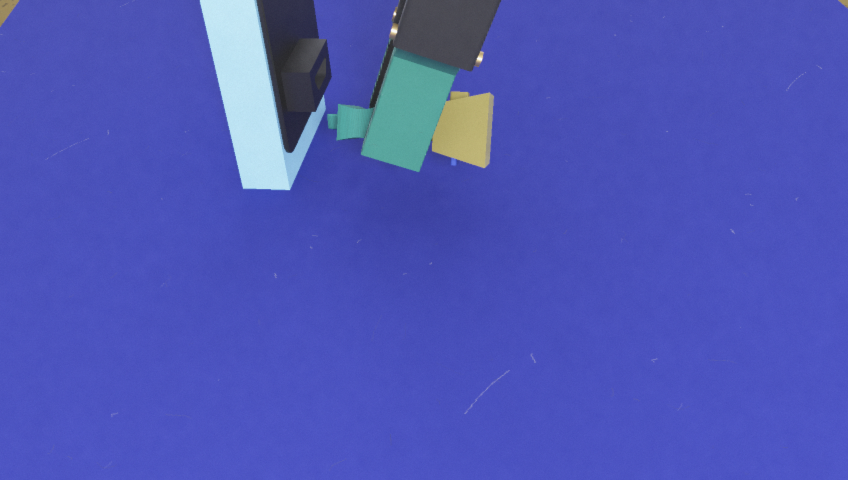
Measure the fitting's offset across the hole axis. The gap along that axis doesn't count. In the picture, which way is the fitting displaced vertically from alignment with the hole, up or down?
Down
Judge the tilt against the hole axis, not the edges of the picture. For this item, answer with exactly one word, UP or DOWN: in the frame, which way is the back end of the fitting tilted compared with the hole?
DOWN
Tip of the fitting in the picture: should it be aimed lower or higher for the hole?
lower
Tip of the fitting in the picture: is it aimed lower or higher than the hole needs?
higher
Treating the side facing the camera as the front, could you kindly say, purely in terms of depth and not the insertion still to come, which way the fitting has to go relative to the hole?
Toward the back
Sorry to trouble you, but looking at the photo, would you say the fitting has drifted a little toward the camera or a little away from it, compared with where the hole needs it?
toward
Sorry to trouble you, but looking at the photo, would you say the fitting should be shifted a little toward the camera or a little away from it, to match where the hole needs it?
away
